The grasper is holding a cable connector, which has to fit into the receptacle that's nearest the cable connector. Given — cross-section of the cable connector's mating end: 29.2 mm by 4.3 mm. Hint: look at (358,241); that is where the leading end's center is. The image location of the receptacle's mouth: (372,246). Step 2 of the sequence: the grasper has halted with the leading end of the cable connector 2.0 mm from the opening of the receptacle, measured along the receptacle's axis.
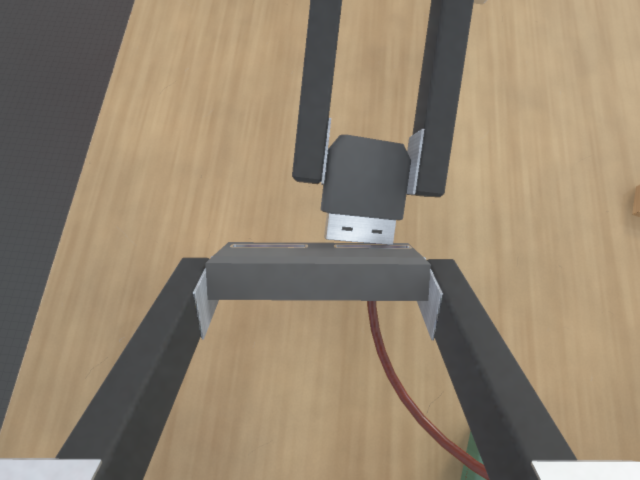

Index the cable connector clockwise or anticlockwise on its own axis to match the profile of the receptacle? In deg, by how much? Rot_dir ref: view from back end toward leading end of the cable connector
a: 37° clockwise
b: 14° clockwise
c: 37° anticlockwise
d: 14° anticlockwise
b
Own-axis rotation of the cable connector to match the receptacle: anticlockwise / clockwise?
Clockwise
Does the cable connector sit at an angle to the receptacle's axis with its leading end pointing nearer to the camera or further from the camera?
Nearer
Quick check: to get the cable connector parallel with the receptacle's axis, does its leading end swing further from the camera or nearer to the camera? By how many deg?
Further, 6°
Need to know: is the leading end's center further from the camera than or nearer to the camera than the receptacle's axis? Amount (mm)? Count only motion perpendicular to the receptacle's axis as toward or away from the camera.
Nearer, 0.9 mm
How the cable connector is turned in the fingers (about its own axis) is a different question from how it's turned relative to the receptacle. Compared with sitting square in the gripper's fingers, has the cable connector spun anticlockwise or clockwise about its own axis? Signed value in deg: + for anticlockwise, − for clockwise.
+14
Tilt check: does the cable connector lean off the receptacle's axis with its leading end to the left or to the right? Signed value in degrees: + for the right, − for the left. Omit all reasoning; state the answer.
-5
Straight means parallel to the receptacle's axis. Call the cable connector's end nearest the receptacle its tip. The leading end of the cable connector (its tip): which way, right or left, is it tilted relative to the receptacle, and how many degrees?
Left, 5°
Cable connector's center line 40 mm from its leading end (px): (371,143)
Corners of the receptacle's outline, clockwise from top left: (336,245), (407,245), (410,248), (336,247)
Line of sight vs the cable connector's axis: 84°
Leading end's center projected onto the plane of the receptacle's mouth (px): (358,246)
